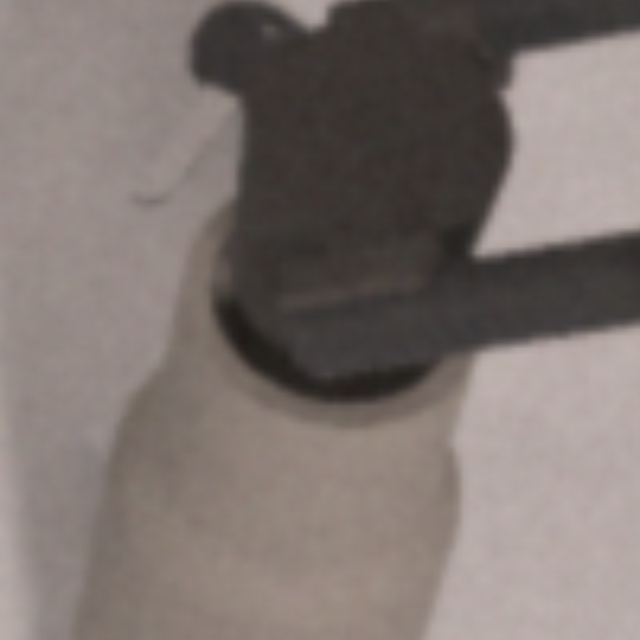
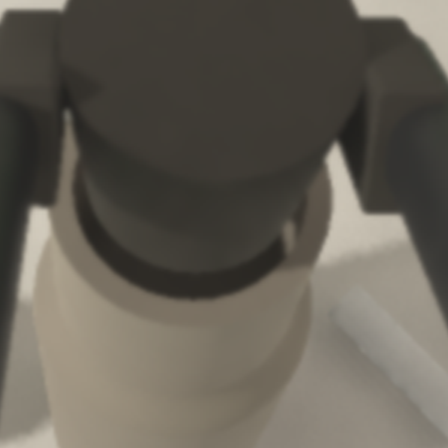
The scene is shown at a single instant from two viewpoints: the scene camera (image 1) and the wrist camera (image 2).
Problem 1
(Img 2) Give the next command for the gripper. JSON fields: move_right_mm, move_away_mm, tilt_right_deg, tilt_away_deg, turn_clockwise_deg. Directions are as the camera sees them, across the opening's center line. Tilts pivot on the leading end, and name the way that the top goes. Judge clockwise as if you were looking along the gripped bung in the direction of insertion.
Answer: {"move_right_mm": 0.0, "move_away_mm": 0.1, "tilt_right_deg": 0, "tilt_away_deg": 0, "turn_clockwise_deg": 0}
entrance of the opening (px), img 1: [334, 298]
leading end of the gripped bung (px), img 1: [340, 275]
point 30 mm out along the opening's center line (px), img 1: [370, 159]
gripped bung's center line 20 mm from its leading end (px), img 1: [365, 183]
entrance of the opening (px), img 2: [189, 186]
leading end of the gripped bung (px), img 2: [192, 170]
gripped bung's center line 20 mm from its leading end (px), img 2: [203, 94]
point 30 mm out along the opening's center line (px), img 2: [207, 72]
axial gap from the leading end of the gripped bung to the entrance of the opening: 5.1 mm
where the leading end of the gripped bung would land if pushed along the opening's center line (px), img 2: [189, 186]
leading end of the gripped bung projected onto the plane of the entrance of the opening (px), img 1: [334, 298]
